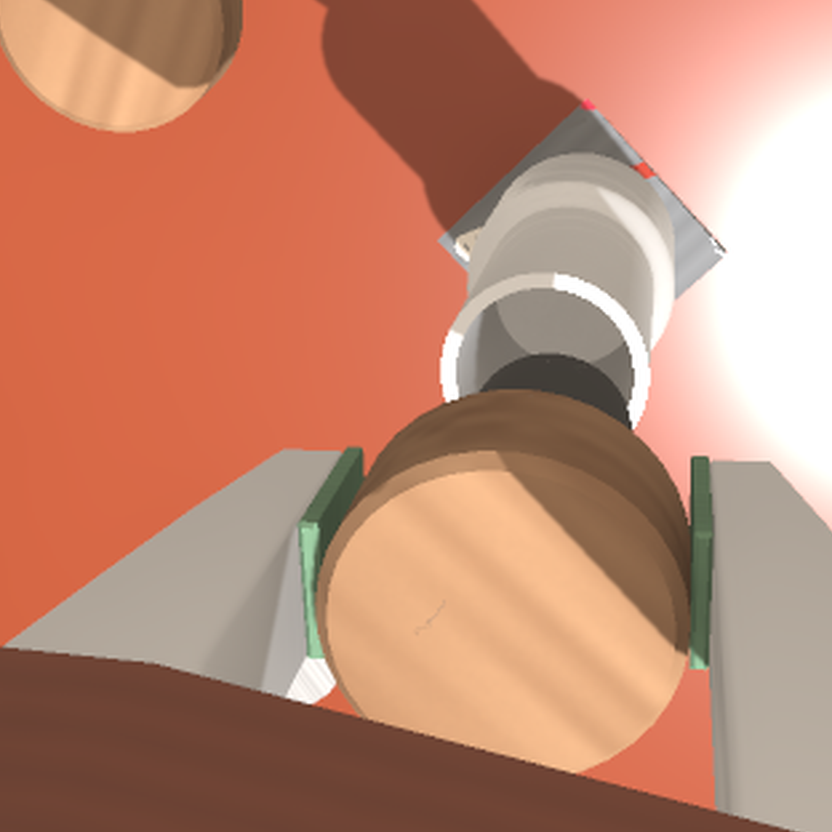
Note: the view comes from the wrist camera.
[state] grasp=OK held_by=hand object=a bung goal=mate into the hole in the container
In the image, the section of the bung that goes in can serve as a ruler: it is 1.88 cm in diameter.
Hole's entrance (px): [544, 376]
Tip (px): [551, 430]
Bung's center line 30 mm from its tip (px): [515, 574]
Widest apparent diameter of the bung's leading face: 162 px
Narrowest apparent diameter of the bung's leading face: 150 px
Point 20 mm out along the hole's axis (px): [527, 436]
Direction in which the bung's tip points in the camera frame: [0.05, -0.41, 0.91]
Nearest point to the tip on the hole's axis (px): [525, 444]
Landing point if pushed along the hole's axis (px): [567, 364]
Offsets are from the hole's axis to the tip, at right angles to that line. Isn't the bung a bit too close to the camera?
Yes
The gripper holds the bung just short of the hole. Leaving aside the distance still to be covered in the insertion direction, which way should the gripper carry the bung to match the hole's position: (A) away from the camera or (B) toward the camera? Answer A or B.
A
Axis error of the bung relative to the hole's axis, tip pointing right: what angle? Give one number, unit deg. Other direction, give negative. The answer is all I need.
0
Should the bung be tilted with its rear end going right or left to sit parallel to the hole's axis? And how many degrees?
0°
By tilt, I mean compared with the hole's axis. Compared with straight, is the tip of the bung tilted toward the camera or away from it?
The tip is tilted 2° toward the camera.
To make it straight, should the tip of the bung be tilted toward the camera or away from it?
The tip should be tilted 2° away from the camera.
